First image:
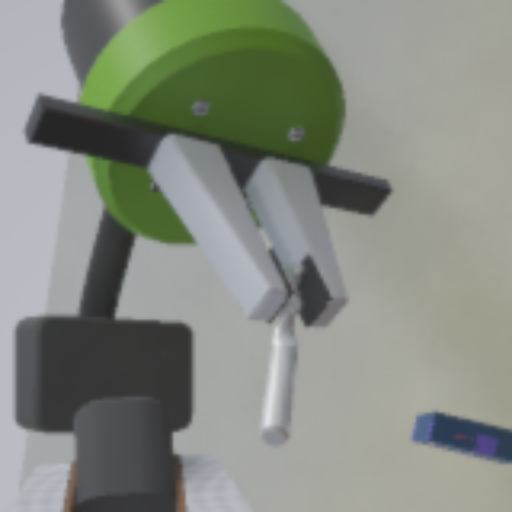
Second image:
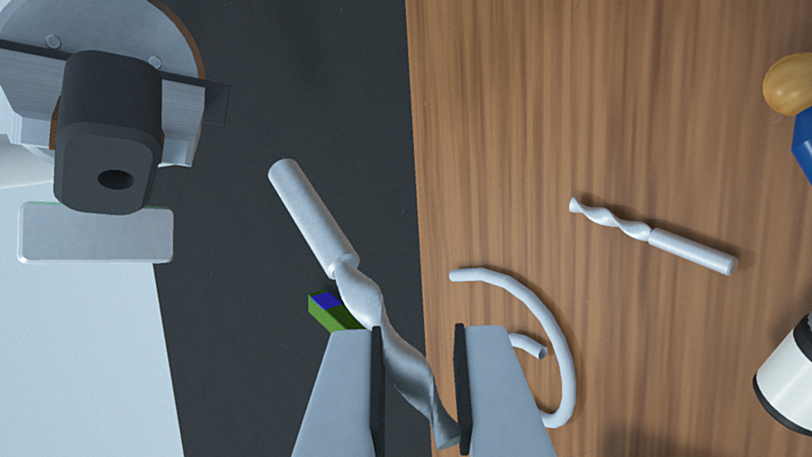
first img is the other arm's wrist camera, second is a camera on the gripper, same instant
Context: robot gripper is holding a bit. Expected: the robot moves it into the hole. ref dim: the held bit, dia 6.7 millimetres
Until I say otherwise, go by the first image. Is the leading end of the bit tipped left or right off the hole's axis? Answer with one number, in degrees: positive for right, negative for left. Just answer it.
-12

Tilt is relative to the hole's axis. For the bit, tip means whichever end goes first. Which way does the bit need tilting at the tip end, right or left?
Right

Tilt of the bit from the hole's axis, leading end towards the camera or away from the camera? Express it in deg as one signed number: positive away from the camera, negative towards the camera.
-17

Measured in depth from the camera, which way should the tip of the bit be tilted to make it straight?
Away from the camera

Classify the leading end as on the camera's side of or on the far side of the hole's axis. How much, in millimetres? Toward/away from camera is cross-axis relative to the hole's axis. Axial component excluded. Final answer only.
Far side, 16.8 mm

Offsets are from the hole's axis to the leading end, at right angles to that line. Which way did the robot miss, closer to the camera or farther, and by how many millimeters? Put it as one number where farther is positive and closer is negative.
+16.8 mm

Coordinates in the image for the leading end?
(273, 438)

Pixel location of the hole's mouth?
(134, 429)

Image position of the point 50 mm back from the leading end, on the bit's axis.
(290, 303)

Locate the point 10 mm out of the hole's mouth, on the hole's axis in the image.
(132, 388)

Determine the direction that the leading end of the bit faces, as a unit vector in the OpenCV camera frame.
[-0.11, 0.71, -0.70]

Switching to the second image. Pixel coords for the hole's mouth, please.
(116, 179)

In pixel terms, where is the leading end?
(282, 169)

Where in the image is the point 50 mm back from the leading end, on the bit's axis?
(399, 354)

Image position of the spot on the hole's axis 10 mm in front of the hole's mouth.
(113, 220)

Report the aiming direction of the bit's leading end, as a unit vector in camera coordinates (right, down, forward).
[-0.50, -0.66, 0.56]

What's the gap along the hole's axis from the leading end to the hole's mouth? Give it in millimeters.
3.7 mm

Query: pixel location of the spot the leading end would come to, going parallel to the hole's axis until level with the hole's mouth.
(280, 155)

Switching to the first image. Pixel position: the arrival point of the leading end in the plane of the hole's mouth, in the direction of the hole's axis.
(275, 452)
